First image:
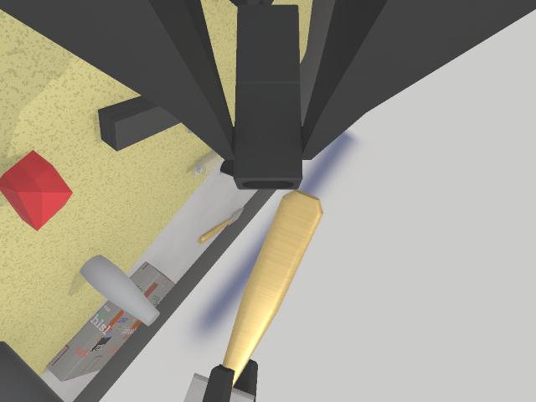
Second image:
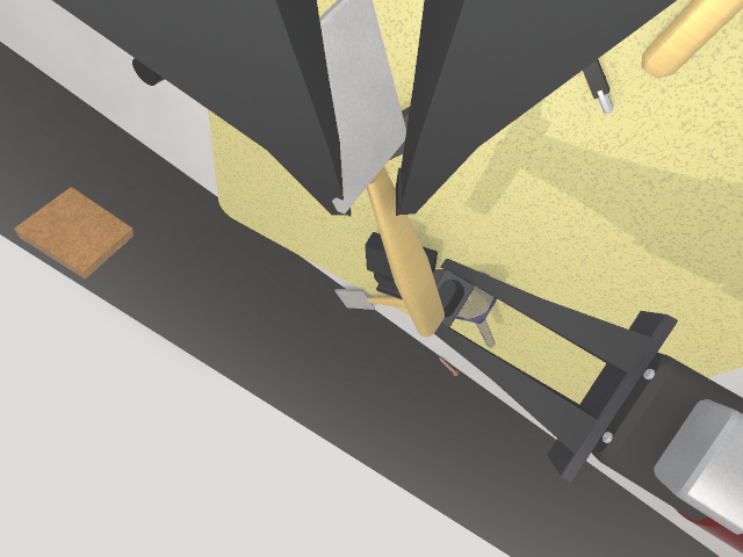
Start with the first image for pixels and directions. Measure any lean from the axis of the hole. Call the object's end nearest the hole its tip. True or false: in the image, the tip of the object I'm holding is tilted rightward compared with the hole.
True

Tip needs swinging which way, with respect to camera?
Away from the camera.

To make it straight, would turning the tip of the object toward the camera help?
No

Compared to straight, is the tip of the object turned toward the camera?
Yes

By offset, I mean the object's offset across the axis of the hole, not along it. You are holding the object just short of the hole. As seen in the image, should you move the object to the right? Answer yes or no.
No

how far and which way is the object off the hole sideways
14 mm right
